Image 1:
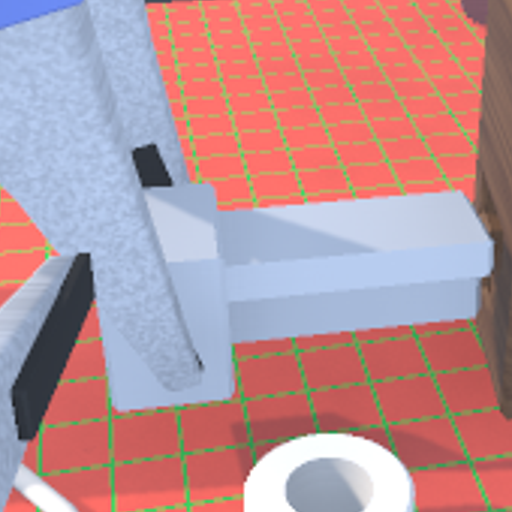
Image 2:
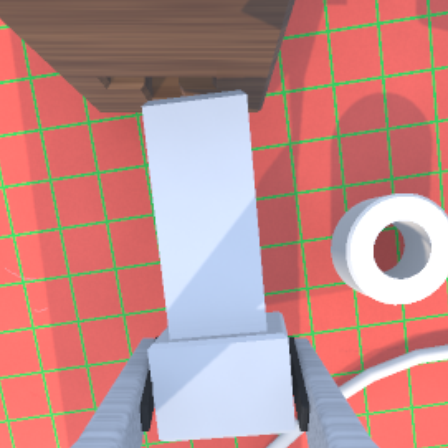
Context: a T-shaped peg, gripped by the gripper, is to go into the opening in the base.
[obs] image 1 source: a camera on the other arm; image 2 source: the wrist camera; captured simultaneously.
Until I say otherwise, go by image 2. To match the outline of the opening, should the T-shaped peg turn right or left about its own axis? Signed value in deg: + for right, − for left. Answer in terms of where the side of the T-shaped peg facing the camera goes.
4

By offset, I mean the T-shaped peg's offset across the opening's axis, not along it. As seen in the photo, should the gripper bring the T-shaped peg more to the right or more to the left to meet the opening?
It should bring it more to the left.

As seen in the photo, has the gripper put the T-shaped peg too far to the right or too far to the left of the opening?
It has put it too far to the right.

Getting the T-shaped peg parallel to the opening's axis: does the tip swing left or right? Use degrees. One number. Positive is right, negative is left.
6

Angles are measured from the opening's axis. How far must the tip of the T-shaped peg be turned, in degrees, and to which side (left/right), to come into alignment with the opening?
6 degrees, right

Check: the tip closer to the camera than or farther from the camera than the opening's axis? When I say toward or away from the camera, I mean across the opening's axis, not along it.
Closer

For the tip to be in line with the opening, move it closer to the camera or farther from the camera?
Farther
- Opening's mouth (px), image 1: x=488, y=252
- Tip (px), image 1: x=478, y=262
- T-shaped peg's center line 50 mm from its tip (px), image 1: x=219, y=287
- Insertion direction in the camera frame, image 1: [1.00, -0.03, 0.07]
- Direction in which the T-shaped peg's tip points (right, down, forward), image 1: [0.98, -0.09, 0.15]
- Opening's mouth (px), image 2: x=163, y=91
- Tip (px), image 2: x=198, y=105
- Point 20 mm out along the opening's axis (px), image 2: x=164, y=184
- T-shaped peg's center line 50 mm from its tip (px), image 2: x=221, y=330
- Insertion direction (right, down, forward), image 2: [0.00, -0.98, -0.18]
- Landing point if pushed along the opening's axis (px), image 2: x=198, y=88
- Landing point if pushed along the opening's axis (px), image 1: x=496, y=261

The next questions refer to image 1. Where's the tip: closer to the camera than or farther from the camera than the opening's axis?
Closer

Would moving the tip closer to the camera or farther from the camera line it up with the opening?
Farther
